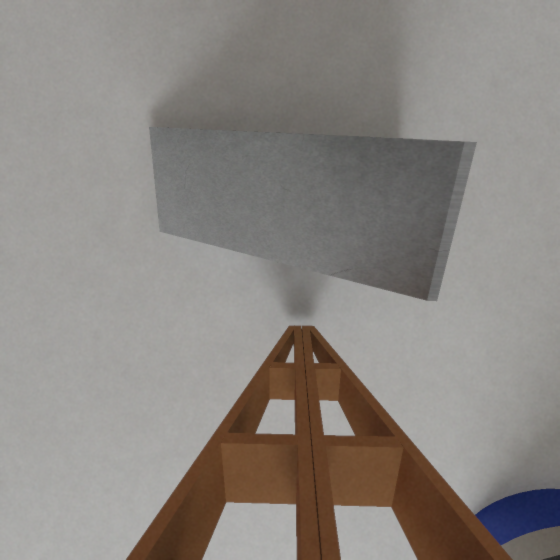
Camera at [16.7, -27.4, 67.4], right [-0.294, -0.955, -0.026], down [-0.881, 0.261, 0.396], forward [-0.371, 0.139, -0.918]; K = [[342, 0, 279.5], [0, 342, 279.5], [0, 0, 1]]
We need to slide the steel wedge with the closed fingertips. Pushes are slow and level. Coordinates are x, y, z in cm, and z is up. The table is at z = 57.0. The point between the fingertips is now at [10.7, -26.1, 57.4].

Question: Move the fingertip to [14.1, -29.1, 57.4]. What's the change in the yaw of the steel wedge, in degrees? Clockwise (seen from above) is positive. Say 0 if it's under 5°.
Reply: -25
